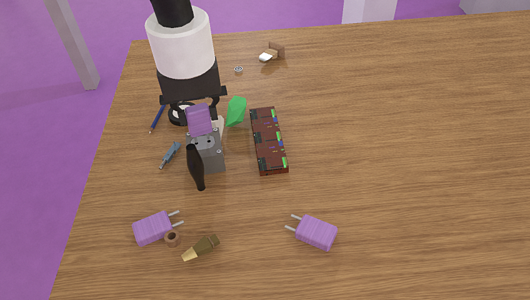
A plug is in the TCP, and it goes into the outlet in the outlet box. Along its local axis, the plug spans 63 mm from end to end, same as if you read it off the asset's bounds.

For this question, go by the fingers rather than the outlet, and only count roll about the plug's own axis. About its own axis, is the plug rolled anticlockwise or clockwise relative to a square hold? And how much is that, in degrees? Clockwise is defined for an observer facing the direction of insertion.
Anticlockwise, 13 degrees
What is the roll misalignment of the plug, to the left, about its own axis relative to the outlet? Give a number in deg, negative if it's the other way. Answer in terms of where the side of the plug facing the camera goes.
-13
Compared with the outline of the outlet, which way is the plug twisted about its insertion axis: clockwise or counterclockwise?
It's twisted counterclockwise.
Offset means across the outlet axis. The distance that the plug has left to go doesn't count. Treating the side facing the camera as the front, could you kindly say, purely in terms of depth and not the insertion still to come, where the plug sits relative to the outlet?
Behind it
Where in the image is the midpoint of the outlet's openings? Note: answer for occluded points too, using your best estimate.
[202, 142]
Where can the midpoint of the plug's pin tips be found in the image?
[202, 140]
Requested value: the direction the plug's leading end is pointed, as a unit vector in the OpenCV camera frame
[0.01, 0.70, 0.72]
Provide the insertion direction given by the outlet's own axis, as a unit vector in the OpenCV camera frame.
[0.04, 0.69, 0.72]
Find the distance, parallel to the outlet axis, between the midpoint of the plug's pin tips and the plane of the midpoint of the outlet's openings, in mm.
1.4 mm
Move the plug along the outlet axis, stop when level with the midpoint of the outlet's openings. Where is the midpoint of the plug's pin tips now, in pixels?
[202, 140]
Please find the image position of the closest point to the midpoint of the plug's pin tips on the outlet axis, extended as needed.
[202, 141]
